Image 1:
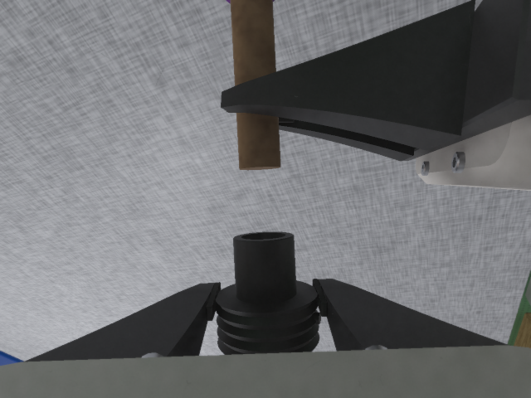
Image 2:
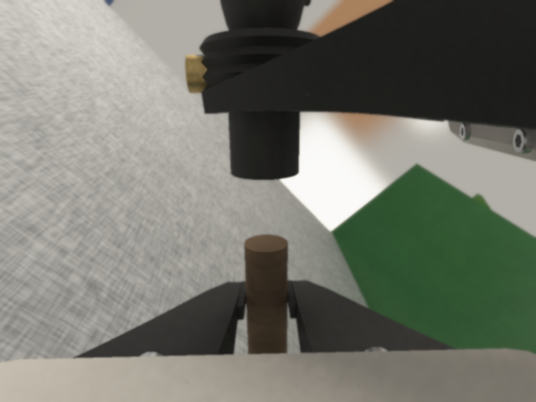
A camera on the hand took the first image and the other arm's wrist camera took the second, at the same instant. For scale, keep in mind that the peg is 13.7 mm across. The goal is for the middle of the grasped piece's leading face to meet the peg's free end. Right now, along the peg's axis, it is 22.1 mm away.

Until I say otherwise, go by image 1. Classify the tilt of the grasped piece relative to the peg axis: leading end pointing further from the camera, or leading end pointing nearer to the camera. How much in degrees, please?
0°

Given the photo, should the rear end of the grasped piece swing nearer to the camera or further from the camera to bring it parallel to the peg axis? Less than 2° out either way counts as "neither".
neither
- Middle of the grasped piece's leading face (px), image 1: [263, 235]
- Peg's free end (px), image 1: [260, 168]
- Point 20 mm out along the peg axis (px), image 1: [263, 229]
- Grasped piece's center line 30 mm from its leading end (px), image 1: [268, 326]
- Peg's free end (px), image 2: [266, 242]
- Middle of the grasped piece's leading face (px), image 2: [265, 173]
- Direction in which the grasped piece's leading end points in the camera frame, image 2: [0.01, 0.96, 0.27]
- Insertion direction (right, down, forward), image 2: [0.01, 0.96, 0.27]
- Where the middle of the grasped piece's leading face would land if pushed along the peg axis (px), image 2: [266, 242]
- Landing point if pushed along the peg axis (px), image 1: [260, 168]

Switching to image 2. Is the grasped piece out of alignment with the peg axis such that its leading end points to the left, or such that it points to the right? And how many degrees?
0°

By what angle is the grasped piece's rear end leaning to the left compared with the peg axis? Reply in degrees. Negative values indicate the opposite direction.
0
